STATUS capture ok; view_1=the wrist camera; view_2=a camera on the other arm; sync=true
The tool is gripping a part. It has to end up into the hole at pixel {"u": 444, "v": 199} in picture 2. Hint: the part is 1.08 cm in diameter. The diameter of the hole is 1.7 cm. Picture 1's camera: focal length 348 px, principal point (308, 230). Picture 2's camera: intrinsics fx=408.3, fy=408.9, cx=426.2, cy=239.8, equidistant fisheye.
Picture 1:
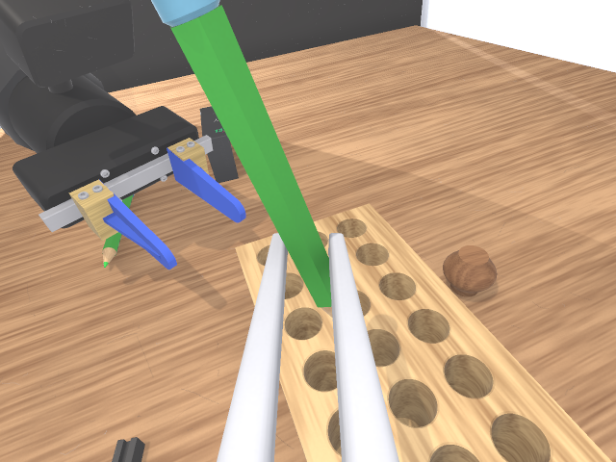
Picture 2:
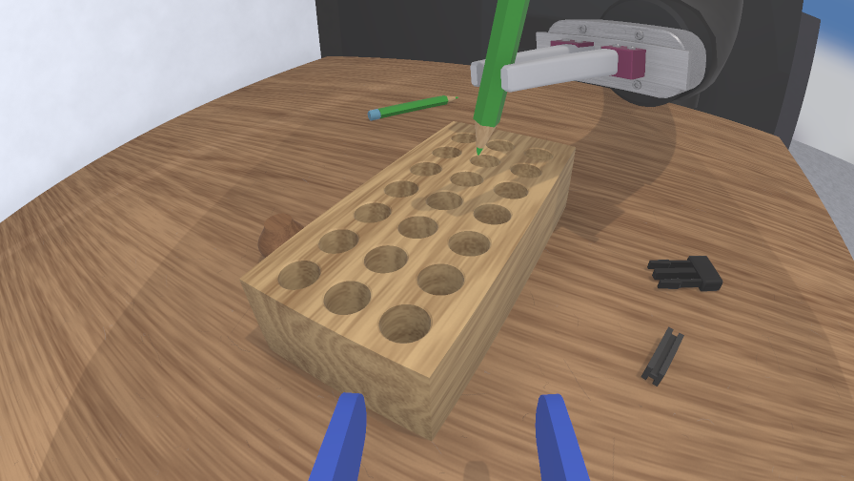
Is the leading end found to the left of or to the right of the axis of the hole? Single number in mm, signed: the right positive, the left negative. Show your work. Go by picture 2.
Leading end at (478, 154), hole at (444, 199)
Gap along the axis ≈ 26.6 mm
Pushed straight in, it lands at (475, 208)
Its miss has a component of 31.5 px to the right
Scale that way ≈ 2.18 px/mm
Offset = 31.5 / 2.18 = 14.4 mm
=> +14.4
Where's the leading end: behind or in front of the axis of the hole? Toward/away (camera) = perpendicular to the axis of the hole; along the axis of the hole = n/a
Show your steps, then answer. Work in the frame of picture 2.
Picture 2: leading end at (478, 154), hole at (444, 199)
Picture 1: leading end at (340, 322), hole at (378, 346)
Let g be the gap along the axis, d the offset away from picture 2's camera, and s the offset to the right in picture 2
s ≈ 14.5 mm
In picture 2 it looks 18.9 mm out along the axis: 0.85 g + 0.52 d - 0.02 s = 18.9
In picture 1 it looks -13.3 mm across the axis (right is positive): 0.85 d - 0.53 s = -13.3
Solving: g = 26.6 mm, d = -6.6 mm
=> In front
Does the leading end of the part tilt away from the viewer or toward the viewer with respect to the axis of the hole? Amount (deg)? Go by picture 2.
9° away
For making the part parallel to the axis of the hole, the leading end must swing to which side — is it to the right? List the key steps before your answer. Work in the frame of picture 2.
Leading end at (478, 154)
50 mm back along its center line: (504, 42)
If it were straight, that would be at (481, 35)
The difference has a component of 22.0 px to the right
At about 2.74 px/mm, that's 22.0 / 2.74 = 8.0 mm
Its back end leans asin(8.0 / 50) = 9° that way, so its leading end points to the left
=> Yes
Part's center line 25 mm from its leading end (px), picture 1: (319, 278)
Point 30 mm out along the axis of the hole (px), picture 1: (380, 300)
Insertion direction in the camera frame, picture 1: [0.10, 0.75, 0.65]
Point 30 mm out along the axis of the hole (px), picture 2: (444, 140)
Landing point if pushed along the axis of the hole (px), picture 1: (343, 361)
